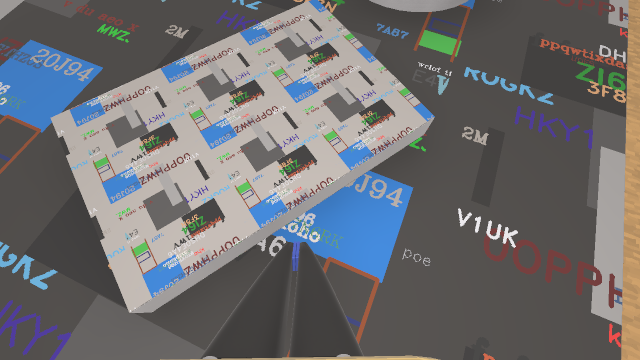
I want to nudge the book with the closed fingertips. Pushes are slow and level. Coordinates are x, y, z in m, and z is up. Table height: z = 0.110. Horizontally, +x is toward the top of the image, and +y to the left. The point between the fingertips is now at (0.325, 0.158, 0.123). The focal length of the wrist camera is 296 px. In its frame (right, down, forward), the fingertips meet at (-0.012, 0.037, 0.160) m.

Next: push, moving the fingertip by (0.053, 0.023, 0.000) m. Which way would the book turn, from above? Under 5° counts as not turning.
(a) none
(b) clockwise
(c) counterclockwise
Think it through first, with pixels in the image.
The push goes from (297, 247) to (262, 160).
In the image, it goes mostly up.
The center of mass is at (248, 127).
The push's line passes through the center of mass.
Pushing up, through the center of mass, slides it with almost no turn.
Answer: a
